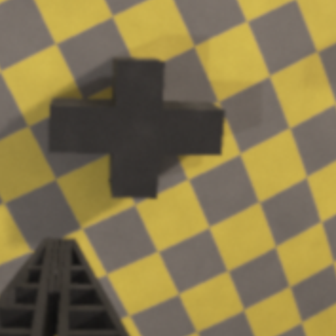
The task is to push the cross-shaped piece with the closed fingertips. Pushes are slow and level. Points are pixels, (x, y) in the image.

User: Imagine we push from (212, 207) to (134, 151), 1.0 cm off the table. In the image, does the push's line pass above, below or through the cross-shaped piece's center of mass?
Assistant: Below it

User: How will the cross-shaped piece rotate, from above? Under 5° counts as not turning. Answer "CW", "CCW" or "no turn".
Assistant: CW
